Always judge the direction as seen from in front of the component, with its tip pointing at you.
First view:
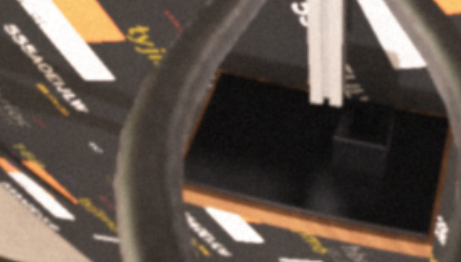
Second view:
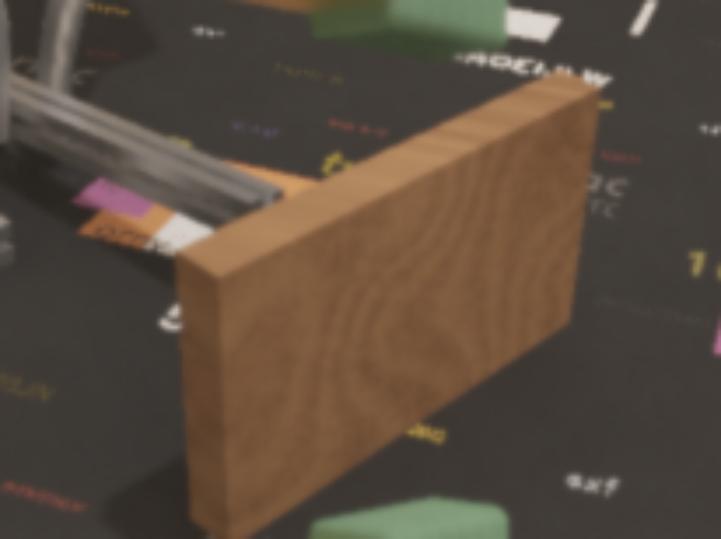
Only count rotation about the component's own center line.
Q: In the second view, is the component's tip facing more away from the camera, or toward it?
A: Toward
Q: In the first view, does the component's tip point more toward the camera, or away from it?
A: Away
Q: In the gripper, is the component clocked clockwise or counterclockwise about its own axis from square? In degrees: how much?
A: Counterclockwise, 8.9°
